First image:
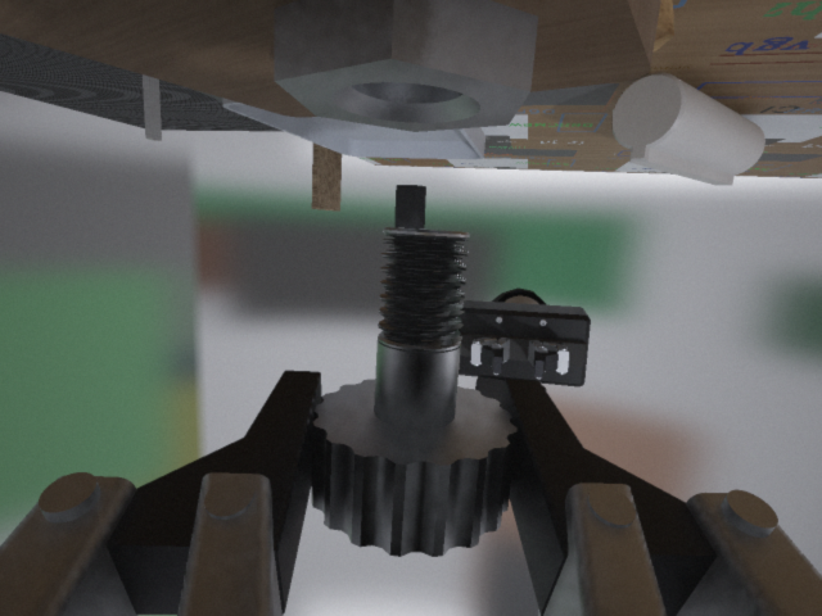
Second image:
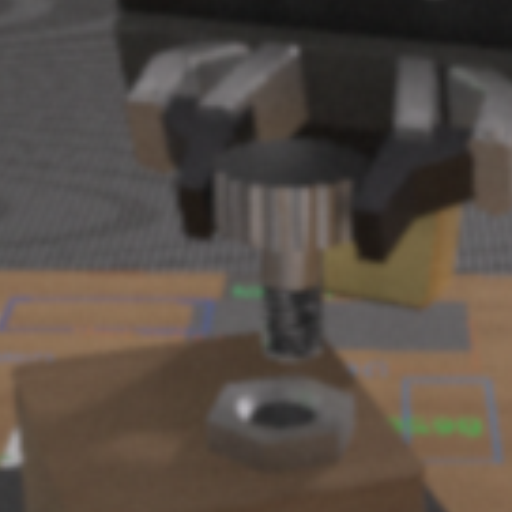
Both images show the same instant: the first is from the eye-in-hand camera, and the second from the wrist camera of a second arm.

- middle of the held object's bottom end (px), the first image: [426, 229]
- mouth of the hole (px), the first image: [406, 105]
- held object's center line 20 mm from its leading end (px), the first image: [416, 373]
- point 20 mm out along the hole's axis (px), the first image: [397, 272]
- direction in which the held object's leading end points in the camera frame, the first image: [0.06, -0.98, -0.18]
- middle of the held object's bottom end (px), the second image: [292, 350]
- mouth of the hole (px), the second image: [281, 407]
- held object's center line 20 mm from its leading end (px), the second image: [291, 252]
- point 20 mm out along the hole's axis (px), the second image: [280, 315]
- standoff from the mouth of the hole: 14.4 mm
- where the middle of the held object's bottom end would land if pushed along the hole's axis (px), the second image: [293, 417]
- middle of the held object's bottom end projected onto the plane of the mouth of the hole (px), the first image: [434, 114]
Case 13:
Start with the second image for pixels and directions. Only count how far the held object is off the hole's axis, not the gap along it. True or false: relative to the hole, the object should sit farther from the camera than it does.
True
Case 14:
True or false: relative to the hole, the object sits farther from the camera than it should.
False
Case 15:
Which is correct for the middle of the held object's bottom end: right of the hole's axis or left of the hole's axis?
right
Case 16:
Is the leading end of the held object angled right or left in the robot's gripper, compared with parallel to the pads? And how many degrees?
0°
